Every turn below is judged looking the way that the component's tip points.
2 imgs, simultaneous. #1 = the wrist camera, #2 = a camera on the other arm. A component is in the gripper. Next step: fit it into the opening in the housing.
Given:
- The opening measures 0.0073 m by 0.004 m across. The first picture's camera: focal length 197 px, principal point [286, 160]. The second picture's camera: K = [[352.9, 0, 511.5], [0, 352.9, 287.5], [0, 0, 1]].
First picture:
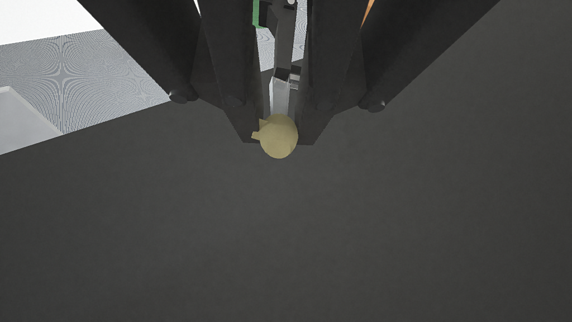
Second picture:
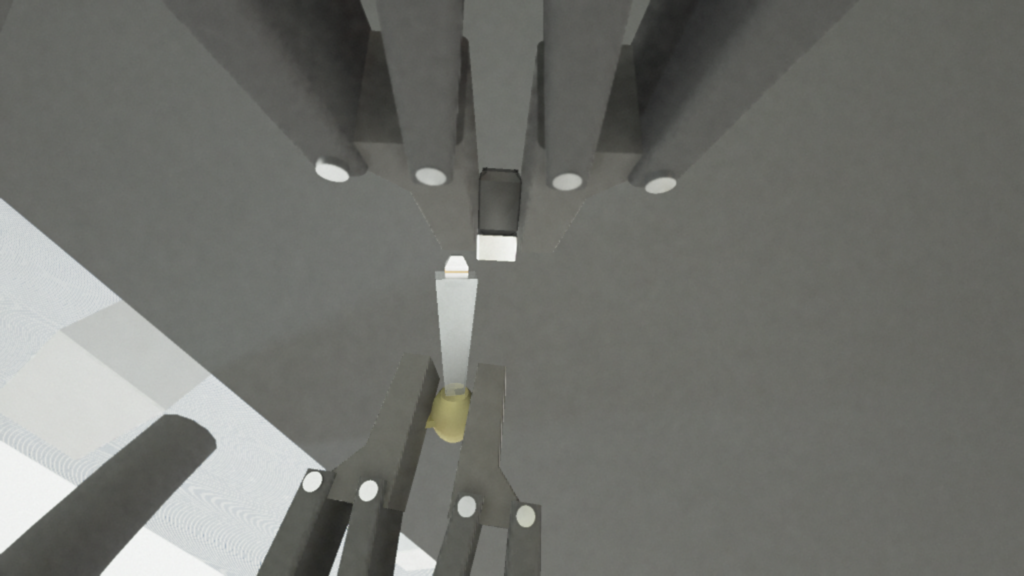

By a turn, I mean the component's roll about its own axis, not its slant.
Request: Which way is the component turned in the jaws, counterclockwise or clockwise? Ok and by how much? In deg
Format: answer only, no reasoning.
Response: Clockwise, 19°
